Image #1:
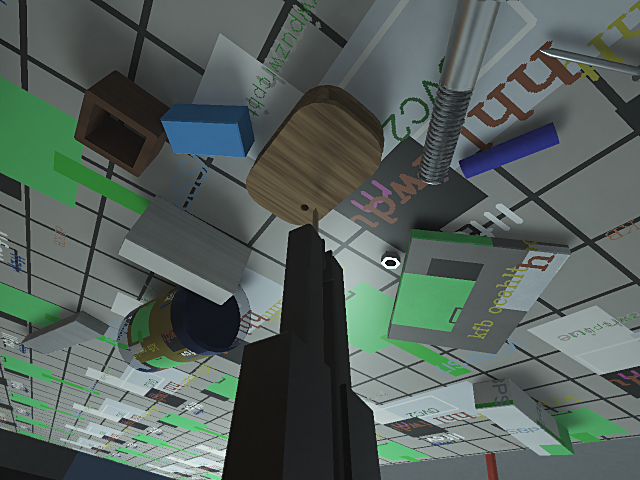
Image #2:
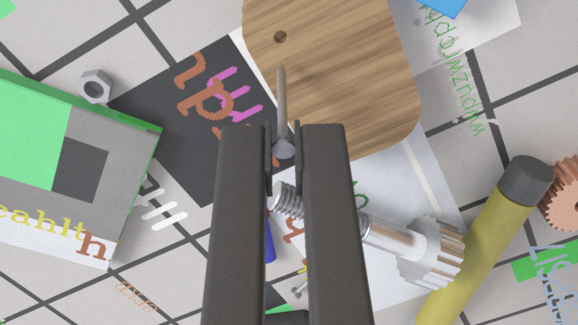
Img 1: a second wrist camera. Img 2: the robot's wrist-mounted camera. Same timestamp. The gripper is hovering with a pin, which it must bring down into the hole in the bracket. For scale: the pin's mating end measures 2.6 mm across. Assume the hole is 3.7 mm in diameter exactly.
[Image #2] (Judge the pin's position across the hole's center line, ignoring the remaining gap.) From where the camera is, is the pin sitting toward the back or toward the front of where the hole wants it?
back
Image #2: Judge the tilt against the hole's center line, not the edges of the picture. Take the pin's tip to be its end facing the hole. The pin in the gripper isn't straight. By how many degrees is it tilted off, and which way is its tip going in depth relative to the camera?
11.4°, tip toward the camera
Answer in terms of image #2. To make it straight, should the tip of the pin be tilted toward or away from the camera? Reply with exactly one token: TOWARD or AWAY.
AWAY
